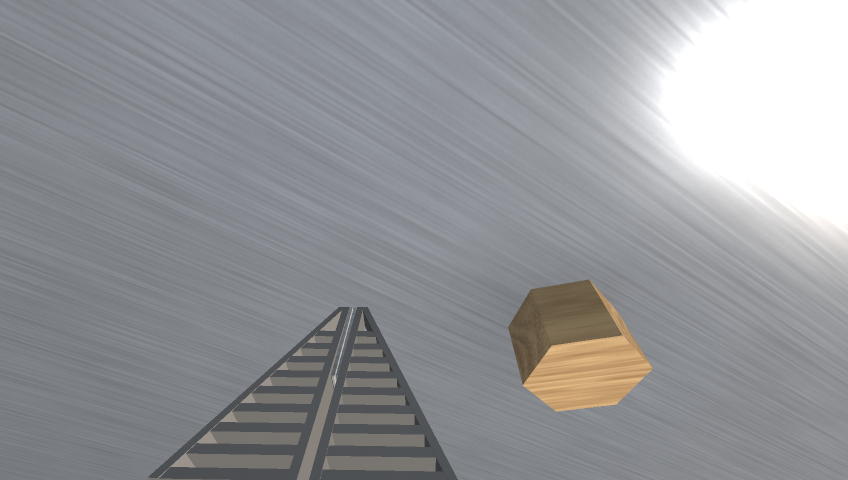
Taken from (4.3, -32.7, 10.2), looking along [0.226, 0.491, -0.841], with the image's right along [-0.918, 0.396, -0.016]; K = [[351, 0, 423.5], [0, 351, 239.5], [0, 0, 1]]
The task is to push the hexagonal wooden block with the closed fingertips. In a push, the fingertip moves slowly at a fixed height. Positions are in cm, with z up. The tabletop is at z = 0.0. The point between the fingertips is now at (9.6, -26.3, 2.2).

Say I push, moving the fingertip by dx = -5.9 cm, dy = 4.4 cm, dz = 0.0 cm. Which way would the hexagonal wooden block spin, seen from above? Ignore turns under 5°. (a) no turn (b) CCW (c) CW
c

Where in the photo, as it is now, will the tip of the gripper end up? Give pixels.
(570, 352)

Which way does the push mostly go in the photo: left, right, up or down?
right

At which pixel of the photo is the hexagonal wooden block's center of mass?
(572, 345)

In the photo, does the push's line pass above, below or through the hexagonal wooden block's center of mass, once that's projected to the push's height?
Above it

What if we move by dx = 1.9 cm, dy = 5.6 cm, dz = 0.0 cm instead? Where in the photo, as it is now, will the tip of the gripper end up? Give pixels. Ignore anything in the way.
(382, 420)

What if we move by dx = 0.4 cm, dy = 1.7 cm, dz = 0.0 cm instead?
(367, 350)

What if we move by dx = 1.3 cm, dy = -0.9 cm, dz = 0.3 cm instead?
(301, 313)
